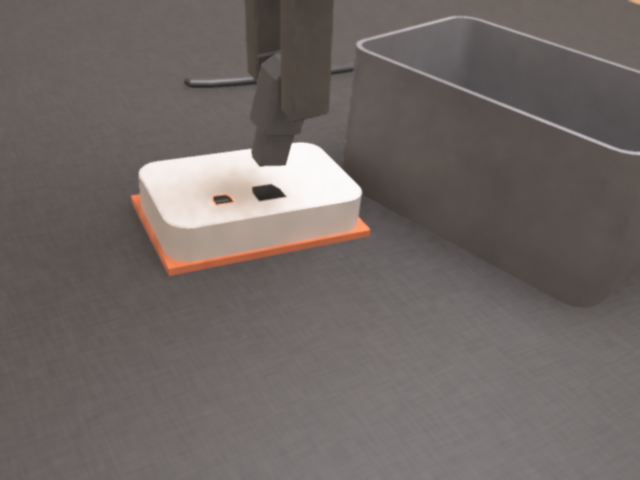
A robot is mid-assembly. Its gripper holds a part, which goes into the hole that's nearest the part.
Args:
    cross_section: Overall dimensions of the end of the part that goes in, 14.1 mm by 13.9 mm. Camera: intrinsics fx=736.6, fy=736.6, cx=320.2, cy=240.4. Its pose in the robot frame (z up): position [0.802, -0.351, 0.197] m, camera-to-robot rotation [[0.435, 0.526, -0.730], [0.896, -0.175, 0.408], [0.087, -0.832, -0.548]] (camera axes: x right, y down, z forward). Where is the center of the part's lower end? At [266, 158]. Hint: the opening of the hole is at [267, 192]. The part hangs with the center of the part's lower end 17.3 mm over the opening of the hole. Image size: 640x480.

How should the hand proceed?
Swing the part's back end 10° left, pivoting on its bottom. Twist it 3° clockwise, as seen from its back end. Shift the part 1.4 mm right and 0.6 mm closer to the camera. Then guide it straight in.
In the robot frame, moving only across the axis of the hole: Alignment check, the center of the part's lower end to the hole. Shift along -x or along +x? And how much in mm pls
+x, 1.1 mm
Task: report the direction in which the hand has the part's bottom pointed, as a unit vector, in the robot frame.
[-0.08, -0.15, -0.98]
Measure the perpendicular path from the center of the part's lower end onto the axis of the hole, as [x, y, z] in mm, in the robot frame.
[1.1, 1.0, 0.0]
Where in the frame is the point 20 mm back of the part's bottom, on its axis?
[276, 120]
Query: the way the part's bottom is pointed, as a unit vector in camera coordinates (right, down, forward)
[-0.26, 0.80, 0.54]
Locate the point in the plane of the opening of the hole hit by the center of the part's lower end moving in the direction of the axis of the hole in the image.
[264, 191]
